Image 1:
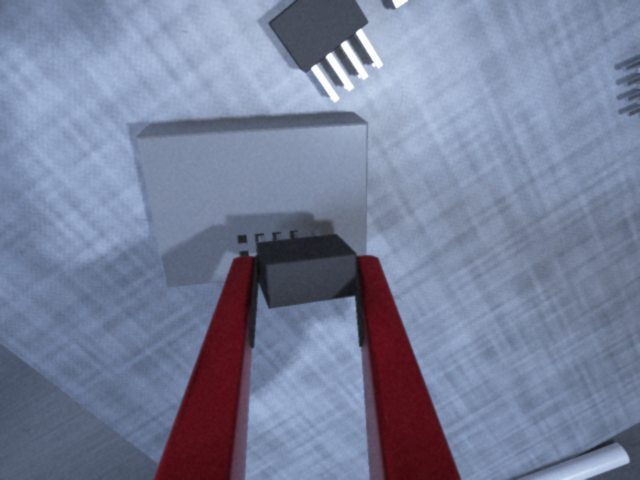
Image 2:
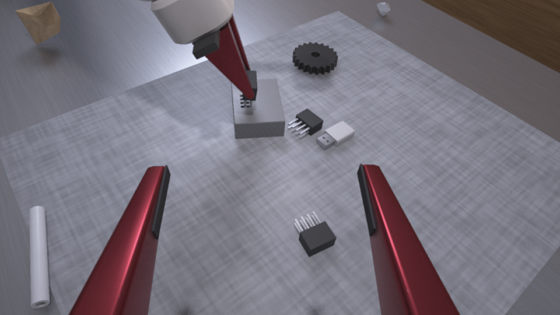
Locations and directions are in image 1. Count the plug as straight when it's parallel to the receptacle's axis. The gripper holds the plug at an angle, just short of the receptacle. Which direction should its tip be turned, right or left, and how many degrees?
Right, 8.0 degrees
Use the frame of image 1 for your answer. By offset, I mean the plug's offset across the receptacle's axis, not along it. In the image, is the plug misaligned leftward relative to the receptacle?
No
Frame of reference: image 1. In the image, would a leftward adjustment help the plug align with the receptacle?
Yes
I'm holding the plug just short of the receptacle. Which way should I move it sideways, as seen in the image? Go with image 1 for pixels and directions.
Left.
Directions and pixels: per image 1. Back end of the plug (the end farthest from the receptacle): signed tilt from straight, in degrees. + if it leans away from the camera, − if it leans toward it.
-4.6°
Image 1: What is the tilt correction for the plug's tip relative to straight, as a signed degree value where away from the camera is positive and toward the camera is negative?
-4.6°
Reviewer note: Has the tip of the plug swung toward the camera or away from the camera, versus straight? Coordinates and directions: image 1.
The tip has swung 4.6° away from the camera.
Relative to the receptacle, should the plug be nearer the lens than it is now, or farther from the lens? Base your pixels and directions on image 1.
Farther
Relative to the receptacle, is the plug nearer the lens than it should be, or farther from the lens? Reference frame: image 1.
Nearer
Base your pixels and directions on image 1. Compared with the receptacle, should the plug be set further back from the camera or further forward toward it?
Further back
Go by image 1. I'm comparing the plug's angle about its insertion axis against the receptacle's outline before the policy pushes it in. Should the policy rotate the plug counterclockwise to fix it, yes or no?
Yes.
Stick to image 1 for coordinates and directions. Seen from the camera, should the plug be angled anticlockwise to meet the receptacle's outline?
Yes
